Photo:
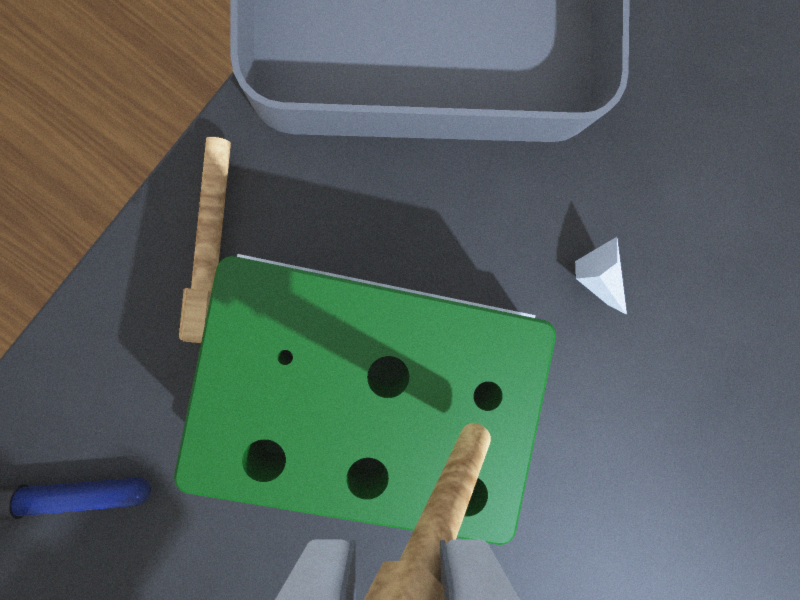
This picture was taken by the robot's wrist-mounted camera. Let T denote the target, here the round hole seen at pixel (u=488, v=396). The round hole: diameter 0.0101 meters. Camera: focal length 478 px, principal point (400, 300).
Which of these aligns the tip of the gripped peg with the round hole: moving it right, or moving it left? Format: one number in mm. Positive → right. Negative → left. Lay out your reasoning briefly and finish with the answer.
Leading end at (475, 436), round hole at (488, 396)
Gap along the axis ≈ 11.4 mm
Pushed straight in, it lands at (467, 426)
Its miss has a component of 20.2 px left
Scale that way ≈ 2.92 px/mm
Offset = 20.2 / 2.92 = 6.9 mm
So: 6.9

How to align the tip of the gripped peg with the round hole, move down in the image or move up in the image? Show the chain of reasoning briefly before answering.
Leading end at (475, 436), round hole at (488, 396)
Gap along the axis ≈ 11.4 mm
Pushed straight in, it lands at (467, 426)
Its miss has a component of 30.1 px down in the image
Scale that way ≈ 2.95 px/mm
Offset = 30.1 / 2.95 = 10.2 mm
So: up

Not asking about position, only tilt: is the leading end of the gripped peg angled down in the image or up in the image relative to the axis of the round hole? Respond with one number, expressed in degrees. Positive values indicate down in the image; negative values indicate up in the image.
-13

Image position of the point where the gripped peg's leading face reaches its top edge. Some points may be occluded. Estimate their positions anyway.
(475, 423)

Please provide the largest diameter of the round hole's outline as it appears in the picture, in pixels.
30

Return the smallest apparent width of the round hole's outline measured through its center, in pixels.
29

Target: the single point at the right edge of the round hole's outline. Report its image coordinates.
(502, 395)

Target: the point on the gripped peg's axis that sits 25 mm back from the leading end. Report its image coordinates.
(456, 483)

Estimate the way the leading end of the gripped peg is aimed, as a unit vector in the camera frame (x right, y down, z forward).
[0.35, -0.24, 0.91]

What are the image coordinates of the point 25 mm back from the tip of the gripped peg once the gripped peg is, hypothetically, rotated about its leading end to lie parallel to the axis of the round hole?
(498, 465)

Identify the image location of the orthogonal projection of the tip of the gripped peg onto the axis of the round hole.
(497, 404)
